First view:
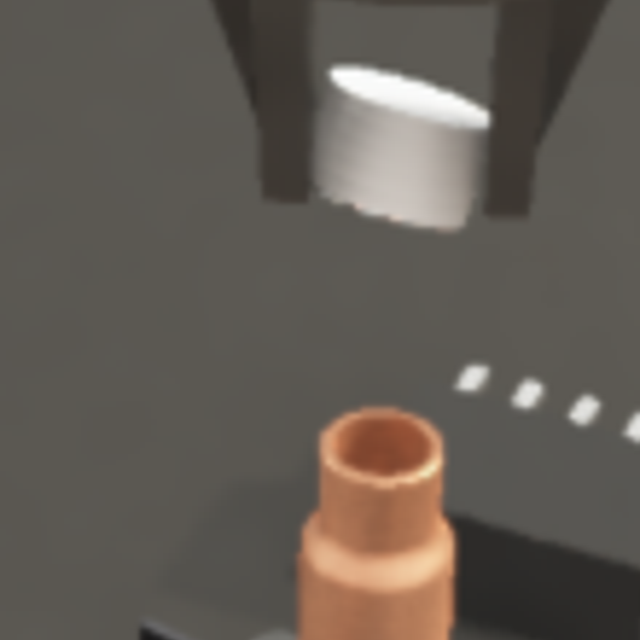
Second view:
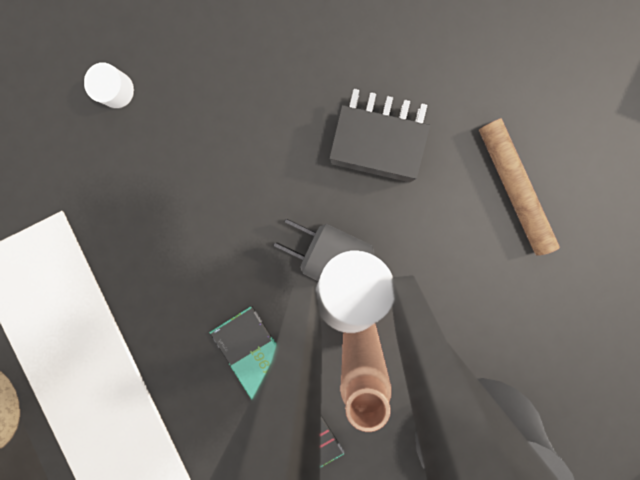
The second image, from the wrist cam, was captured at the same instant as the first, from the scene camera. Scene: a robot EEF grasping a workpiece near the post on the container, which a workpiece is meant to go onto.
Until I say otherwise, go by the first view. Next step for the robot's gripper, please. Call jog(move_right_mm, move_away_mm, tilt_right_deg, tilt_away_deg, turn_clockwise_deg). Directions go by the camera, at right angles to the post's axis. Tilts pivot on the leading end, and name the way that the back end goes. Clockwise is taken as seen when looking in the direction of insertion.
jog(1.1, -34.8, -14, -23, 0)
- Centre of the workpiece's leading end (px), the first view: [383, 200]
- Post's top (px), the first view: [382, 445]
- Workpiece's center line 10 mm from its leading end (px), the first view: [409, 113]
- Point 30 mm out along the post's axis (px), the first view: [393, 208]
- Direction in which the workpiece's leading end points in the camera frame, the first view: [-0.30, 0.90, 0.33]
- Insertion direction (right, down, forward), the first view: [-0.07, 0.71, 0.70]
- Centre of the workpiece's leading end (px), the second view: [348, 298]
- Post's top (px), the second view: [367, 410]
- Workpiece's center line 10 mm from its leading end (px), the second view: [356, 288]
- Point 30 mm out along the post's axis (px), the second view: [374, 478]
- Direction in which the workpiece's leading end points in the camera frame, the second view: [-0.12, 0.36, 0.92]
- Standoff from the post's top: 6.8 mm
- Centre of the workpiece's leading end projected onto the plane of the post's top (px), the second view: [348, 293]
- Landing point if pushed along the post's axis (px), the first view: [381, 251]
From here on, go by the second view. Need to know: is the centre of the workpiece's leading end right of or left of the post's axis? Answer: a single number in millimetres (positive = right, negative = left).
-3.0
